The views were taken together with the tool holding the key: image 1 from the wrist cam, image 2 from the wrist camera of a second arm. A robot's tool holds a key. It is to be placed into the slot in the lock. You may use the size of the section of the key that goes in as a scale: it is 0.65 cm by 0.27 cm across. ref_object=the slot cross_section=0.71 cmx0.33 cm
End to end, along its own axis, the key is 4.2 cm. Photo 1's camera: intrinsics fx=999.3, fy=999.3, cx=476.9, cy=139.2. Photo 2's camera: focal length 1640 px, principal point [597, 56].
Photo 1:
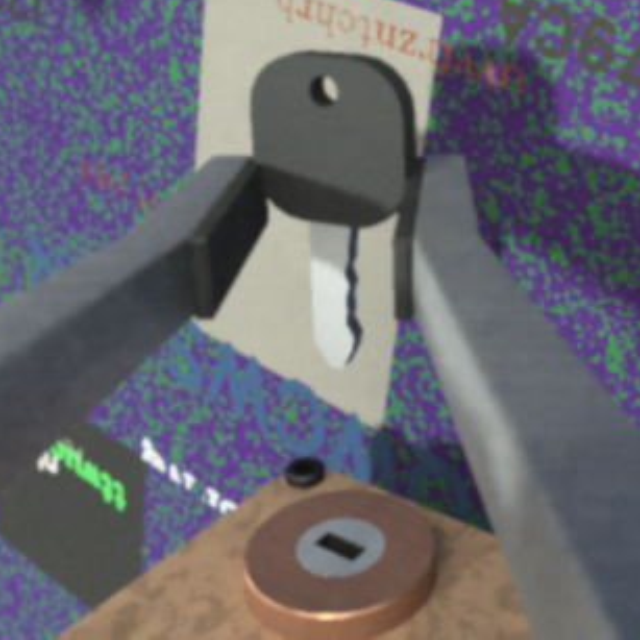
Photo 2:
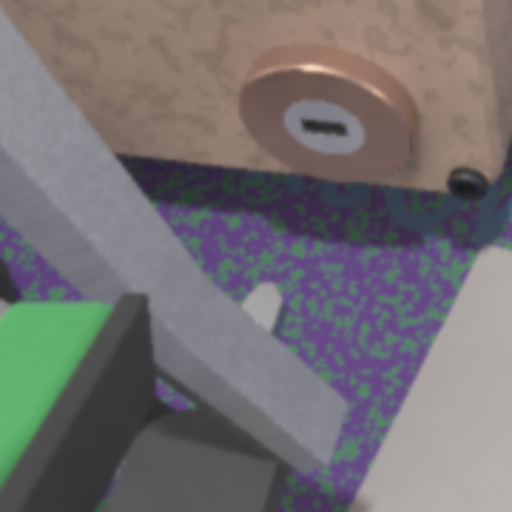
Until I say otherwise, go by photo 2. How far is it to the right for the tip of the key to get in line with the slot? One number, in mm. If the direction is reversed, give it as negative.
-0.7

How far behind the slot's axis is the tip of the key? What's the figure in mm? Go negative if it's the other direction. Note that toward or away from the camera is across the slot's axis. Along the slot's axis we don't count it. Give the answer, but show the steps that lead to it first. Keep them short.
Photo 2: tip at [270, 287], slot at [324, 127]
Photo 1: tip at [341, 362], slot at [340, 546]
Let g be the gap along the axis, d the offset away from photo 2's camera, and s the offset to the right in photo 2
s ≈ 0.7 mm
In photo 2 it looks 23.7 mm out along the axis: 0.81 g + 0.59 d = 23.7
In photo 1 it looks 1.2 mm across the axis (right is positive): 0.89 d - 0.46 s = 1.2
Solving: g = 28.0 mm, d = 1.7 mm
=> 1.7

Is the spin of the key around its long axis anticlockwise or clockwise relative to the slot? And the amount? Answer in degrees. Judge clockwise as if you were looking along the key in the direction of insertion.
11° anticlockwise

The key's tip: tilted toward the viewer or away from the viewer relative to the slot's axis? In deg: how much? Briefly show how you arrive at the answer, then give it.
If it were straight, the key would be seen about 60° from end-on
It's seen about 60° from end-on
Its back end leans 60 - 60 = 0°
=> 0°

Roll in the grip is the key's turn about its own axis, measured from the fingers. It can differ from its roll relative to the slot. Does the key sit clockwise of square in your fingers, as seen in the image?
Yes

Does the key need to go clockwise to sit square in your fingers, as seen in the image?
No

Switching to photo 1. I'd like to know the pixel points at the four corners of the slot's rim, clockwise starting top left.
[313, 544], [328, 531], [367, 548], [352, 562]

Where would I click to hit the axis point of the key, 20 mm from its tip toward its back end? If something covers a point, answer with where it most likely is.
[335, 223]

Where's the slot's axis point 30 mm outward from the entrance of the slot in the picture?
[332, 355]

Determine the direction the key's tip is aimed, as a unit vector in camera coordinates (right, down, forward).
[0.00, 0.96, 0.26]

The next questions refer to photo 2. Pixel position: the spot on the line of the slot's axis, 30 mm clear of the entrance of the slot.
[263, 291]

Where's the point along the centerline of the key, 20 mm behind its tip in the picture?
[225, 412]

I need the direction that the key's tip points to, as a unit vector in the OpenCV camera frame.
[0.17, -0.74, 0.65]

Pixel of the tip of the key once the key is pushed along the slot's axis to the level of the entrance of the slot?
[326, 135]

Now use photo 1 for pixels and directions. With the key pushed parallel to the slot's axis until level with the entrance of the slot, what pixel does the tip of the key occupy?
[348, 539]

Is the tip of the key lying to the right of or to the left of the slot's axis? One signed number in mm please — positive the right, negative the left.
1.2

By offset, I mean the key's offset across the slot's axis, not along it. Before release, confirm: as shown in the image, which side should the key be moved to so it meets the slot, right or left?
Left
